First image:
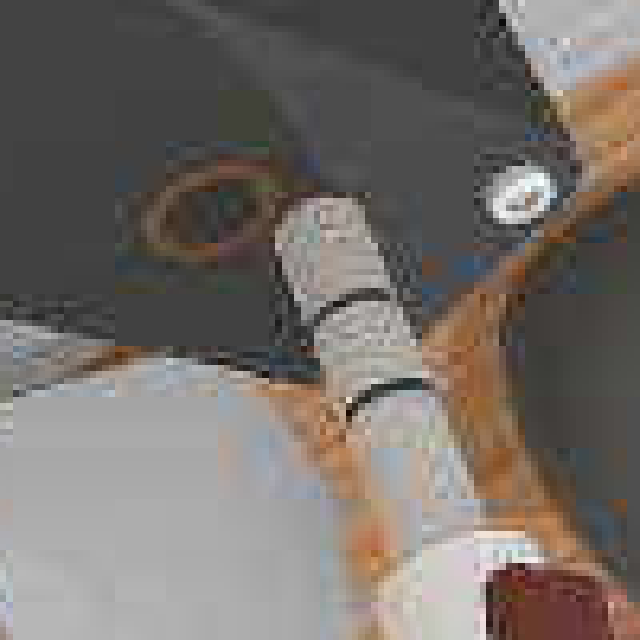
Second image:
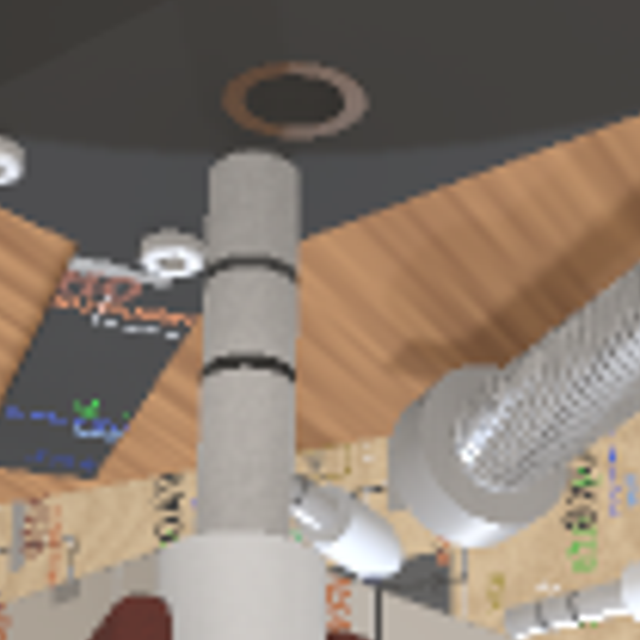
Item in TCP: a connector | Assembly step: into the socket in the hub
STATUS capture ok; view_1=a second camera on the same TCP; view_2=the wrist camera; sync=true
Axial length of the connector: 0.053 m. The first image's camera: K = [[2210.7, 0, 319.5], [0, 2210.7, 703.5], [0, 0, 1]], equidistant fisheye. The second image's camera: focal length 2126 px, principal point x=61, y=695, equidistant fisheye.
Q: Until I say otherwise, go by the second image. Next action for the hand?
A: Shift the connector 2.7 mm right and 6.6 mm to the near side. Then guide it straight in.
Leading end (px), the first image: x=314, y=217
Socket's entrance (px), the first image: x=212, y=211
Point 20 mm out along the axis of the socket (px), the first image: x=305, y=444
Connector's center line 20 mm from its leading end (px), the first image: x=405, y=450
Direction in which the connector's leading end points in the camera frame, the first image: [-0.30, -0.86, 0.41]
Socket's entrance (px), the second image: x=294, y=100
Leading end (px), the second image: x=254, y=165
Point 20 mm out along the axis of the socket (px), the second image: x=290, y=366
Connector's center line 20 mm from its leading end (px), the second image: x=247, y=422
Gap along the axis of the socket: 1.4 mm
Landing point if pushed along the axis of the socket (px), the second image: x=255, y=148
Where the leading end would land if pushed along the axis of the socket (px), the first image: x=307, y=203

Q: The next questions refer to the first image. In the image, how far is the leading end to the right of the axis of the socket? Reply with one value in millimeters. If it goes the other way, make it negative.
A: 6.3

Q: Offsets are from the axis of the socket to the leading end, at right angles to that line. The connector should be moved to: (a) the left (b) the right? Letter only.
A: a
